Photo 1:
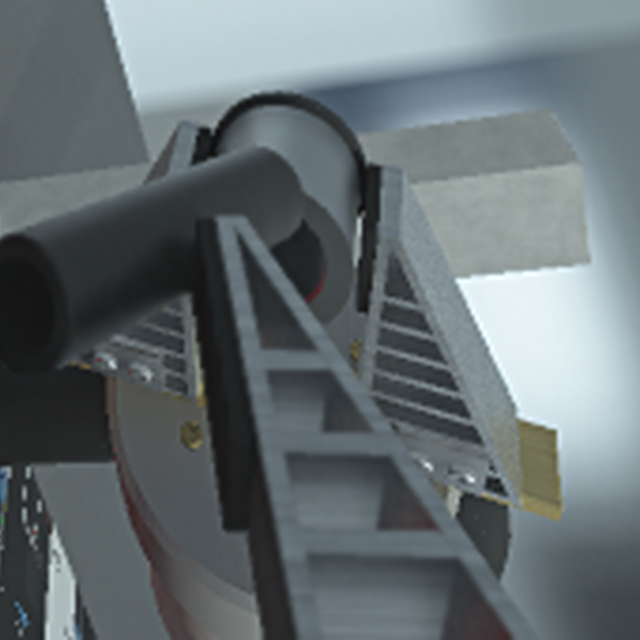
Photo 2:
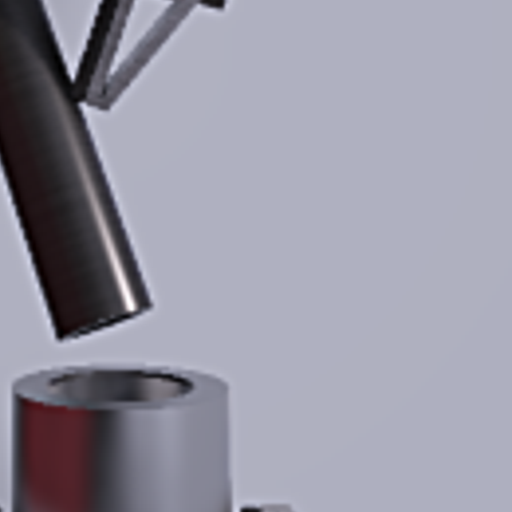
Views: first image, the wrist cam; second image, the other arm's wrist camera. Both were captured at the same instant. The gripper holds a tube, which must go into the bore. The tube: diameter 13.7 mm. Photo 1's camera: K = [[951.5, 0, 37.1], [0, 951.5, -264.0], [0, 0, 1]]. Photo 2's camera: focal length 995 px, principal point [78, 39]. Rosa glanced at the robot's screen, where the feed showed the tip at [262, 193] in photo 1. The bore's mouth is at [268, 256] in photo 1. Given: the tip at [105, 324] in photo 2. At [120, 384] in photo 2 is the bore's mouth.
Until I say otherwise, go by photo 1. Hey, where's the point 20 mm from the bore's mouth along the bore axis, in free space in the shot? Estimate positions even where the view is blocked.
[251, 340]
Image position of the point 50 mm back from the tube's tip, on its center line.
[72, 280]
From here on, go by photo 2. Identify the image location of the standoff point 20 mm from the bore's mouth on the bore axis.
[119, 216]
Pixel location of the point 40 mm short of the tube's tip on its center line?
[15, 60]
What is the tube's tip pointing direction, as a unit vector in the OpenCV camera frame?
[0.33, 0.88, -0.35]
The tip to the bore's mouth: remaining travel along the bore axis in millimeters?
5.2 mm
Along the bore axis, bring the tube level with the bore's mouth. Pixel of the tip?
[105, 364]
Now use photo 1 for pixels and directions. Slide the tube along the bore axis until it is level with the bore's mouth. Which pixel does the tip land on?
[266, 176]
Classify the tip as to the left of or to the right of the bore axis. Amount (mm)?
Left, 3.0 mm
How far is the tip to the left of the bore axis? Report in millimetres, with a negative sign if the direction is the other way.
+3.0
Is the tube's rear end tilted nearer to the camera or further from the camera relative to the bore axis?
Nearer
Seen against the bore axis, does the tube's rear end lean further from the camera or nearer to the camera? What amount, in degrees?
Nearer, 11°
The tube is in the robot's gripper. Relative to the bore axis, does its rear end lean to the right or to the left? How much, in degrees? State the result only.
Left, 21°
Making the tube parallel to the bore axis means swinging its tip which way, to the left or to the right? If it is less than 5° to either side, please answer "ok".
Left
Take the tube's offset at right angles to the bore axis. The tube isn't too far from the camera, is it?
No, it isn't.
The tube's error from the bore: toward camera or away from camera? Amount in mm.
Toward camera, 13.0 mm.
